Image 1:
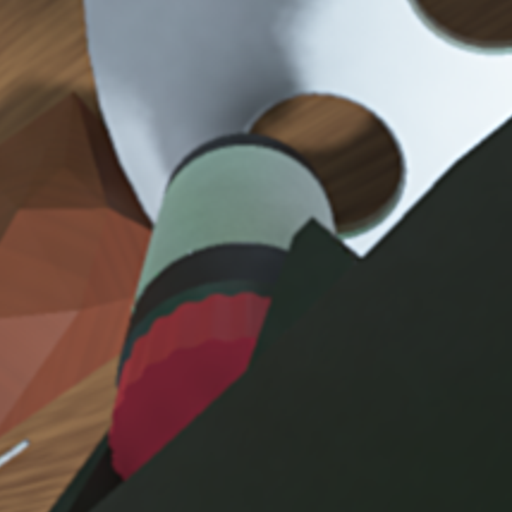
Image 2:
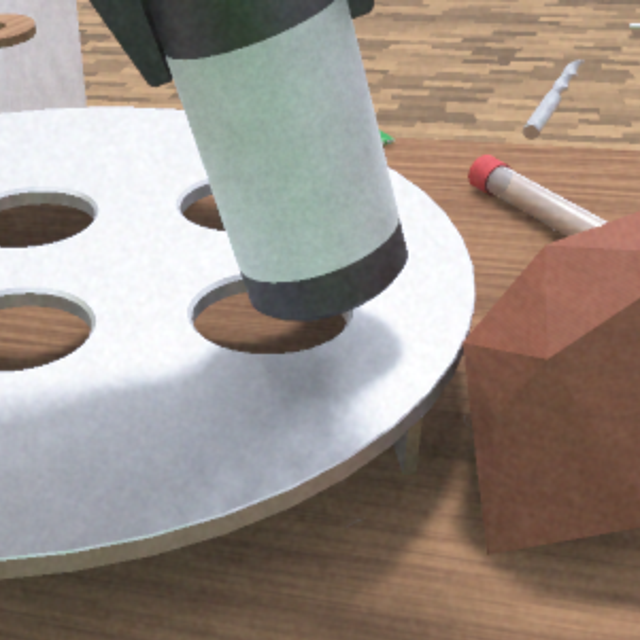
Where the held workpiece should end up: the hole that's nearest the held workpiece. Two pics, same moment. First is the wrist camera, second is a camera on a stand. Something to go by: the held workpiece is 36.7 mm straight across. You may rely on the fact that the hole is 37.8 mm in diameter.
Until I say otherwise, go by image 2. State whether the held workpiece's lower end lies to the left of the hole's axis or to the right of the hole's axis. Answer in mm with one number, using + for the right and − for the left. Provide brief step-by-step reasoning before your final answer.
Leading end at [329, 281], hole at [269, 309]
Gap along the axis ≈ 12.1 mm
Pushed straight in, it lands at [327, 327]
Its miss has a component of 58.1 px to the right
Scale that way ≈ 4.23 px/mm
Offset = 58.1 / 4.23 = 13.7 mm
Answer: +13.7
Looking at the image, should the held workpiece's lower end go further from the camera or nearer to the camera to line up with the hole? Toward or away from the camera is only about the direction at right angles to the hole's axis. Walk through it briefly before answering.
Image 2: leading end at [329, 281], hole at [269, 309]
Image 1: leading end at [244, 209], hole at [320, 170]
Let g be the gap along the axis, d the offset away from image 2's camera, and s the offset to the right in image 2
s ≈ 13.7 mm
In image 2 it looks 6.3 mm out along the axis: 0.87 g + 0.5 d - 0.01 s = 6.3
In image 1 it looks -13.9 mm across the axis (right is positive): 0.86 d - 0.51 s = -13.9
Solving: g = 12.0 mm, d = -8.0 mm
Answer: Further
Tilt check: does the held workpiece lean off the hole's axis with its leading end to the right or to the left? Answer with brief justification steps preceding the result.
Leading end at [329, 281]
50 mm back along its center line: [266, 67]
If it were straight, that would be at [340, 55]
The difference has a component of 73.3 px to the left
At about 5.05 px/mm, that's 73.3 / 5.05 = 14.5 mm
Its tail end leans asin(14.5 / 50) = 17° that way, so its leading end points to the right
Answer: Right
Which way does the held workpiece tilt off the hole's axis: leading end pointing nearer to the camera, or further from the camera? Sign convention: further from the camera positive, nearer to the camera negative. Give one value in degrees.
-1
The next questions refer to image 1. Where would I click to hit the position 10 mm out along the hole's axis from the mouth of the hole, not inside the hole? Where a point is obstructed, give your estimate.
[314, 193]
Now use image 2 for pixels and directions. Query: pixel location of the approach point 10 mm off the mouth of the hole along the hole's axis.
[269, 272]
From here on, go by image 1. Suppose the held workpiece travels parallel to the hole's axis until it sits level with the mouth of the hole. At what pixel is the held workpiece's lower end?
[255, 181]
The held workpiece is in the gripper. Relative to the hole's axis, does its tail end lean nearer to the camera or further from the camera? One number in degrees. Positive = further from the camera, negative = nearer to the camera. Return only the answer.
-15
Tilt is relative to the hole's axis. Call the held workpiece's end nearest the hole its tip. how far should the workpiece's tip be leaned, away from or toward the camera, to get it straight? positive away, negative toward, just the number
-15°
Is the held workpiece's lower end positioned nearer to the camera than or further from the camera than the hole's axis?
Further
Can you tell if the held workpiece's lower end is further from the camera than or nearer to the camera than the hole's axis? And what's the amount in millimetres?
8.5 mm further
